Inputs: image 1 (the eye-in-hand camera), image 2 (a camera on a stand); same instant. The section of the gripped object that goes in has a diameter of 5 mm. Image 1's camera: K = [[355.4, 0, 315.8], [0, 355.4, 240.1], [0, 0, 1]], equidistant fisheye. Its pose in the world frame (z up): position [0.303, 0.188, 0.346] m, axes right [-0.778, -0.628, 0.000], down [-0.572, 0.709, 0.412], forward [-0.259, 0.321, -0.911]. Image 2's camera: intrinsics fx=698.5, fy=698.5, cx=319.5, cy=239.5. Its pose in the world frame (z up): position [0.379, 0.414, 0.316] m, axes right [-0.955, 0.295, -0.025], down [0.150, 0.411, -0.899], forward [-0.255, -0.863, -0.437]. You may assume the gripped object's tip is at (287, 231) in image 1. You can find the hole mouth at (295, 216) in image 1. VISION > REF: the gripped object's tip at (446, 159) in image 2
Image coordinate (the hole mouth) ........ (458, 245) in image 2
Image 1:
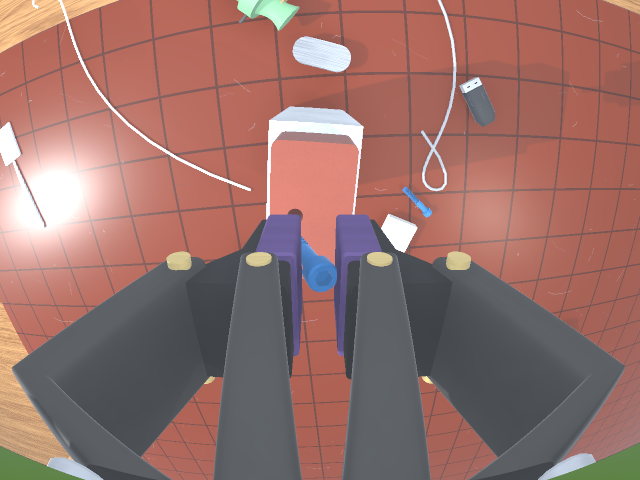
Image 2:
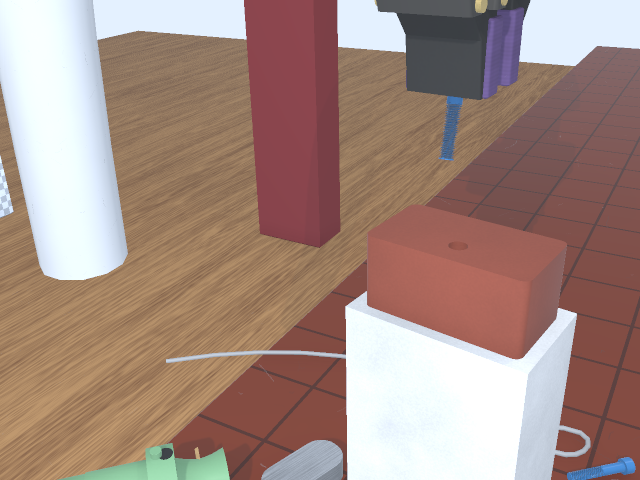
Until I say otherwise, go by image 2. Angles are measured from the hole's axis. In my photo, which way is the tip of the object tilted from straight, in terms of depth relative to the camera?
Toward the camera
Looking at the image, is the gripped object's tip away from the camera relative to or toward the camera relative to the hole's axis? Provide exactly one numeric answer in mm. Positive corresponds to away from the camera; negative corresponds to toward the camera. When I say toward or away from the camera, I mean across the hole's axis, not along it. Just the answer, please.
1.5
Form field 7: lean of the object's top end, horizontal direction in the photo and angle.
Right, 5°
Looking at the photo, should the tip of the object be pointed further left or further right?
It should be pointed further right.
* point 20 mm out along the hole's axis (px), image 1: (291, 236)
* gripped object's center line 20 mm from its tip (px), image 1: (306, 255)
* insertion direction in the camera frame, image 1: [0.00, -0.41, 0.91]
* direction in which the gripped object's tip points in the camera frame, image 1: [-0.32, -0.35, 0.88]
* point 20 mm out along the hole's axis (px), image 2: (462, 188)
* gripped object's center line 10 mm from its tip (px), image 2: (450, 127)
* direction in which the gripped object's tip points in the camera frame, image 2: [-0.12, 0.98, 0.15]
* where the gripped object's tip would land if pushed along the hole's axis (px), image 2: (441, 242)
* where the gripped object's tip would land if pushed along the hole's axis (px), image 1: (293, 202)
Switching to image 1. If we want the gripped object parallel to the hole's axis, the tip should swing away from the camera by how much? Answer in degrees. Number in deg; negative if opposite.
-6
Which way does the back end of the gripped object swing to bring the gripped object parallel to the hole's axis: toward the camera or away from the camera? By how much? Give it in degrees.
6° away
